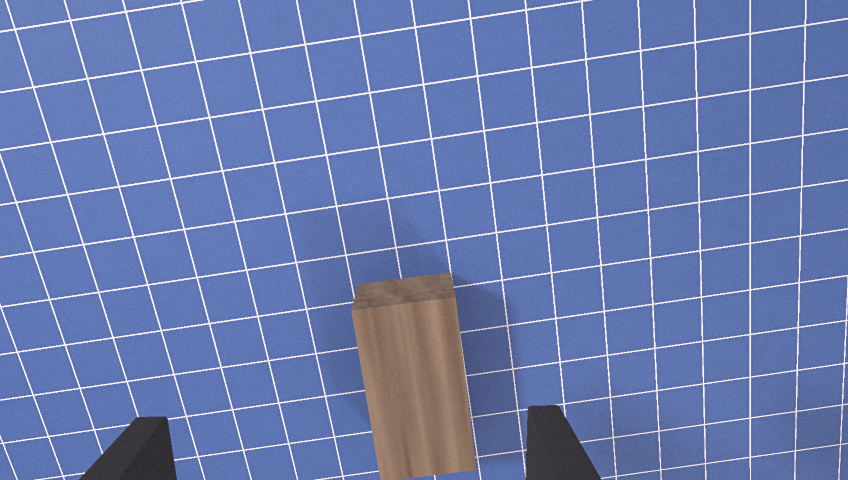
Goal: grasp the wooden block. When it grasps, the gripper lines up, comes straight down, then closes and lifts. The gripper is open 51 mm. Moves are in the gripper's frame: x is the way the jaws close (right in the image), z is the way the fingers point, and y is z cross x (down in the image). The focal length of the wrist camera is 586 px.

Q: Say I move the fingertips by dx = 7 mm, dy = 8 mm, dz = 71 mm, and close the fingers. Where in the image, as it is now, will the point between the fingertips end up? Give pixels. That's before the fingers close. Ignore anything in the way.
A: (405, 328)

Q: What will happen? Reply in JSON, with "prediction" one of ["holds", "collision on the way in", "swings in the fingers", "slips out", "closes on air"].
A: {"prediction": "closes on air"}

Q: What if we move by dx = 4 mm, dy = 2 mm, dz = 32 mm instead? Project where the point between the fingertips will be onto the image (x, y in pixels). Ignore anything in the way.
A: (386, 380)
